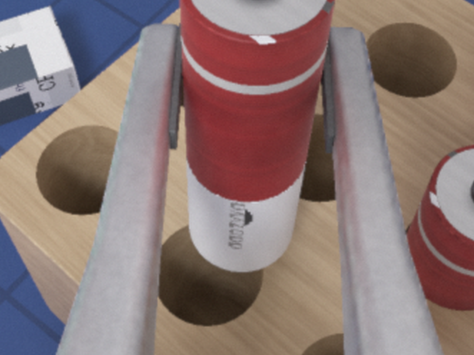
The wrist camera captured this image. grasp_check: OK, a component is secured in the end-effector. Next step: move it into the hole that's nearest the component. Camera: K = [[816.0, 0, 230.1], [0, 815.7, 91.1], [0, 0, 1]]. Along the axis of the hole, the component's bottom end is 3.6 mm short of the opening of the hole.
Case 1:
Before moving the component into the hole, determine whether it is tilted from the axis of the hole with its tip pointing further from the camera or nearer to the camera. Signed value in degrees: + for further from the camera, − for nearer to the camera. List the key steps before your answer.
If it were straight, the component would be seen about 25° from end-on
It's seen about 27° from end-on
Its top leans 27 - 25 = 2° further from the camera, so its tip points nearer to the camera
Answer: -2

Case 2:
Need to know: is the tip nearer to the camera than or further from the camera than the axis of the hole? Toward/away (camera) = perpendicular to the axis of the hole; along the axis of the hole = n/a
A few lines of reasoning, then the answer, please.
Tip at (241, 224), hole at (208, 271)
Gap along the axis ≈ 3.6 mm
Pushed straight in, it lands at (240, 231)
Its miss has a component of 39.6 px further from the camera
Scale that way ≈ 4.63 px/mm
Offset = 39.6 / 4.63 = 8.6 mm
Answer: further

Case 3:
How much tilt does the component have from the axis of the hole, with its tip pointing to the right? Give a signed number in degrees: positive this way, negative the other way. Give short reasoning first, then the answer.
Tip at (241, 224)
50 mm back along its center line: (251, 72)
If it were straight, that would be at (244, 82)
The difference has a component of 7.2 px to the right
At about 6.59 px/mm, that's 7.2 / 6.59 = 1.1 mm
Its top leans asin(1.1 / 50) = 1° that way, so its tip points to the left
Answer: -1

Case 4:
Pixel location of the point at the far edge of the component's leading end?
(239, 179)

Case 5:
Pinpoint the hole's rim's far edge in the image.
(208, 221)

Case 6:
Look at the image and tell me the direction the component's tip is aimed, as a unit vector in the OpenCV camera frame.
[-0.02, 0.59, 0.81]
